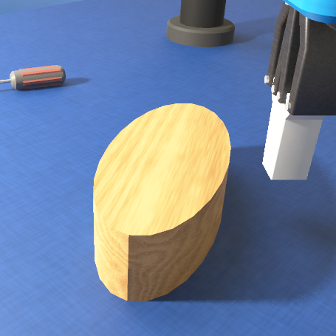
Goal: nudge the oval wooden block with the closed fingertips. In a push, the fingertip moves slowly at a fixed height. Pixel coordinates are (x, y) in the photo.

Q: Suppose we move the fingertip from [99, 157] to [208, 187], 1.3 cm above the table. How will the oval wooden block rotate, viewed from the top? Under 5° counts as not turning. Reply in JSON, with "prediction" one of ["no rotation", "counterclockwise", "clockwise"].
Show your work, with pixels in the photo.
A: In the photo, it goes mostly right.
The center of mass is at [165, 183]. Projected to the push's height, it's at [164, 194].
The push's line passes above the center of mass.
Pushing right, above the center of mass, turns it clockwise.
Answer: {"prediction": "clockwise"}
